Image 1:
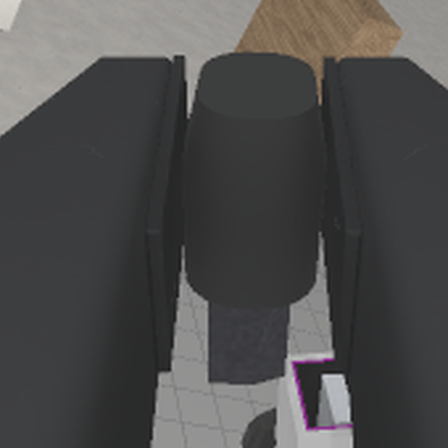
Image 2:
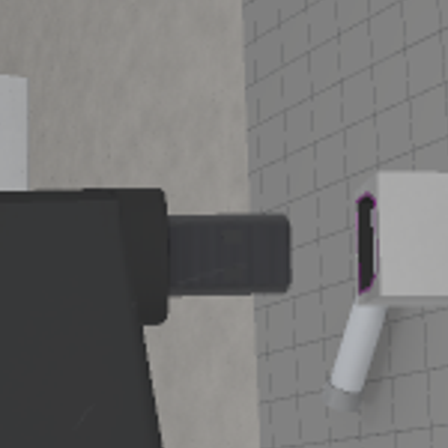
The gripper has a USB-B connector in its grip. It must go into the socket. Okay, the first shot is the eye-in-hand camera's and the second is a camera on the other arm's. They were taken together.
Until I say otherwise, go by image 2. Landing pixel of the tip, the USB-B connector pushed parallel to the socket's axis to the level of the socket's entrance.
[347, 253]

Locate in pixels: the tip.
[286, 253]

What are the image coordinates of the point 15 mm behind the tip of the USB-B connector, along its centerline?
[134, 256]

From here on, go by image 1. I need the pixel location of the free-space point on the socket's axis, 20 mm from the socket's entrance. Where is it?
[357, 240]

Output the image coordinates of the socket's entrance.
[339, 391]

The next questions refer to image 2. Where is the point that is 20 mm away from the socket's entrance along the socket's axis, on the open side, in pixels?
[149, 243]

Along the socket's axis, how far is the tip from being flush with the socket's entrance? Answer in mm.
6.2 mm

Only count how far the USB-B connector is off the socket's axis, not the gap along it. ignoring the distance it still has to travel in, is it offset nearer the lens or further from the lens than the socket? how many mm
further from the lens, 9.6 mm

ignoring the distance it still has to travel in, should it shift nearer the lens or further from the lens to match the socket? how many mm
nearer the lens, 9.6 mm

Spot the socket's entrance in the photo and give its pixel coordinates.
[367, 241]

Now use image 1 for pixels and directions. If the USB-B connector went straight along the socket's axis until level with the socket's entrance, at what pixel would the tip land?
[245, 398]

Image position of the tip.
[247, 355]

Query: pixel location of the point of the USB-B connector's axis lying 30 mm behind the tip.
[257, 88]

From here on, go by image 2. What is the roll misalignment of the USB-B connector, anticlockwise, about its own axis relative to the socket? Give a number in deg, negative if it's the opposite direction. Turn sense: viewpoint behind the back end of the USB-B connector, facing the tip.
-8

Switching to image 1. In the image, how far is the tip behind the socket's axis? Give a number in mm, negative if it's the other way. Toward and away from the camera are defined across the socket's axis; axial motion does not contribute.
-2.1

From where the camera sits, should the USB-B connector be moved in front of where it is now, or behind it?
behind
